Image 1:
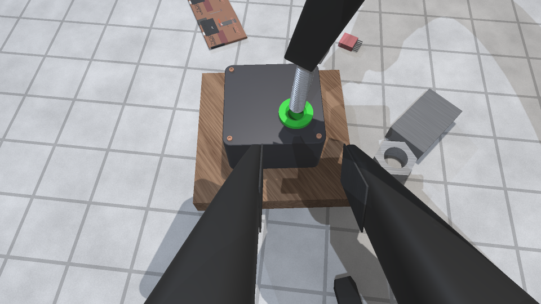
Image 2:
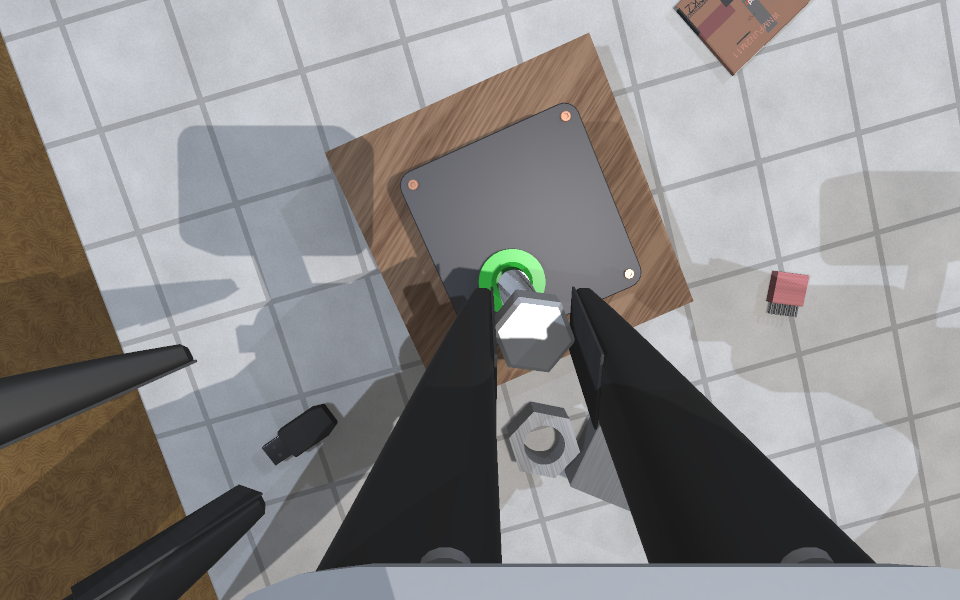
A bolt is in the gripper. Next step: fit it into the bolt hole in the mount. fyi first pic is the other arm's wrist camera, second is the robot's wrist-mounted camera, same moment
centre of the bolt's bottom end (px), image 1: [296, 106]
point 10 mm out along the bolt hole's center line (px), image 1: [296, 104]
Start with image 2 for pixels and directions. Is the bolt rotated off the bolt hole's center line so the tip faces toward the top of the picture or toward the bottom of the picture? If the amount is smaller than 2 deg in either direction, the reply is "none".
up
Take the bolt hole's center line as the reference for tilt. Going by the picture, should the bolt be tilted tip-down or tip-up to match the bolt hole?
tip-down
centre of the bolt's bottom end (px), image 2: [513, 284]
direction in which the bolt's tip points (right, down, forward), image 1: [-0.06, 0.41, 0.91]
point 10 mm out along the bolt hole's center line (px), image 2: [514, 285]
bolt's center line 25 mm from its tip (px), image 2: [519, 298]
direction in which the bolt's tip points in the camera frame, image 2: [-0.02, -0.21, 0.98]
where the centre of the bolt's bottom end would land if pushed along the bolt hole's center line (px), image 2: [512, 282]
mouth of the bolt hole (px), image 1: [296, 111]
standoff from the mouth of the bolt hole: 7.2 mm
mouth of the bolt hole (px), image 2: [512, 282]
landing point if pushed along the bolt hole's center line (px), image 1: [296, 111]
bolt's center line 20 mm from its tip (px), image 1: [300, 91]
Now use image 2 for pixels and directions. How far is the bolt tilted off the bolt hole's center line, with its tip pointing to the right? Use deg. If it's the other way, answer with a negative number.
0
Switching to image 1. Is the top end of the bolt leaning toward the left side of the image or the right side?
Right side
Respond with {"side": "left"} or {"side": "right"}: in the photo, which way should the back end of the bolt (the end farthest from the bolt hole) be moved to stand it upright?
{"side": "left"}
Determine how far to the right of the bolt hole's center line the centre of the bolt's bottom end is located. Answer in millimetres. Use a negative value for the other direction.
0.0
